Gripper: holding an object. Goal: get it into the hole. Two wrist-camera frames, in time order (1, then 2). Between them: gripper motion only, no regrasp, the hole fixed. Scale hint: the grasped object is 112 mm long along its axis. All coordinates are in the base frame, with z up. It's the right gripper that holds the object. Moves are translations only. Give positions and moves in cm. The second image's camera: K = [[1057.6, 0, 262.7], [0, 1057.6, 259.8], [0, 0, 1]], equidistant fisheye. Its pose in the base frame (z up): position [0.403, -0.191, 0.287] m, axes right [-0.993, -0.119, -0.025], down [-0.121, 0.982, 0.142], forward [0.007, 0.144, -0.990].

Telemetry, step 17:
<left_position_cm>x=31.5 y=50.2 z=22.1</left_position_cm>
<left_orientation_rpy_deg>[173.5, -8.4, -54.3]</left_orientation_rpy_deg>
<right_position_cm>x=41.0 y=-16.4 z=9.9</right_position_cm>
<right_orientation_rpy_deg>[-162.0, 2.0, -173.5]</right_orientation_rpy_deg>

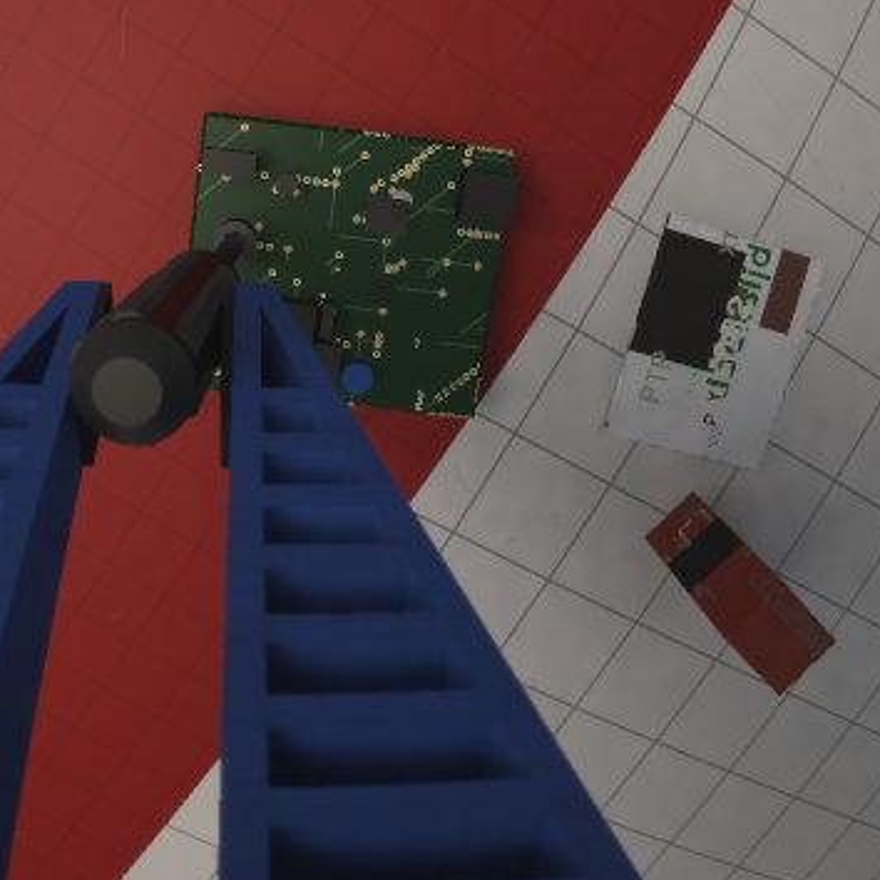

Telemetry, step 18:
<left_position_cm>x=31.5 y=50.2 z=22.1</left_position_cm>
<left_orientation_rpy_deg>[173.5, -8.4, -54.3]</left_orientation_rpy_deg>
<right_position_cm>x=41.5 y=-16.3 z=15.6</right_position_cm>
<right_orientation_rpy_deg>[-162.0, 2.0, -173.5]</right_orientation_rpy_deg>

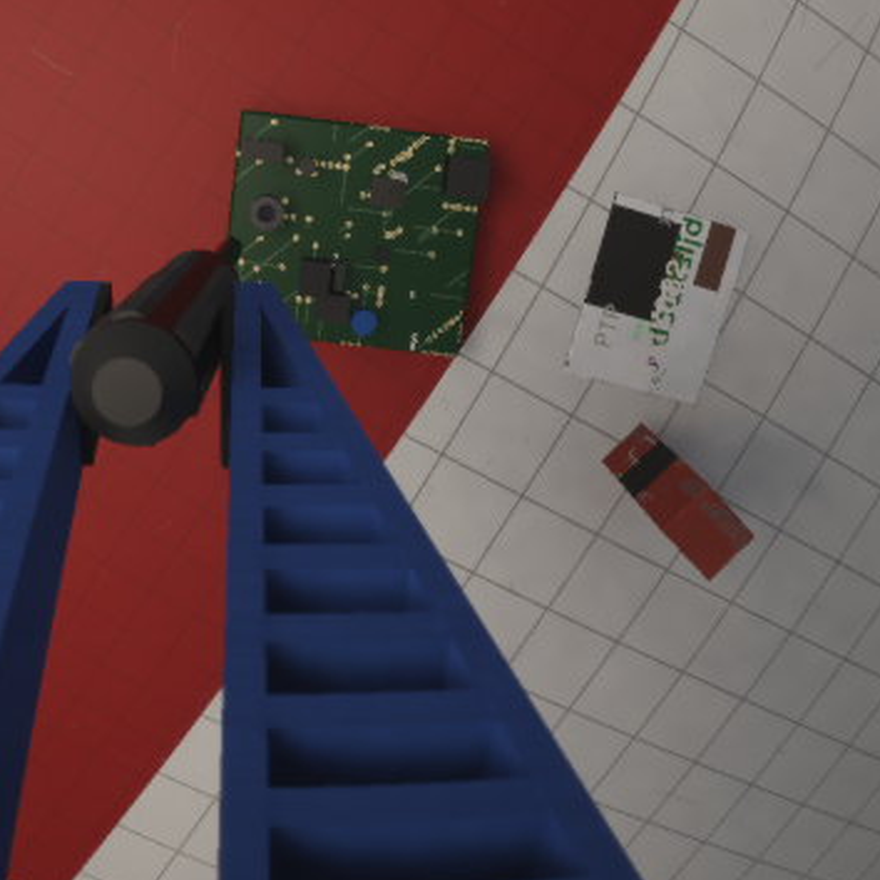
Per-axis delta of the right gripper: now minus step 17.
x=0.5 y=0.1 z=5.7

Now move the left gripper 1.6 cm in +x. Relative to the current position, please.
x=1.6 y=0.0 z=0.0
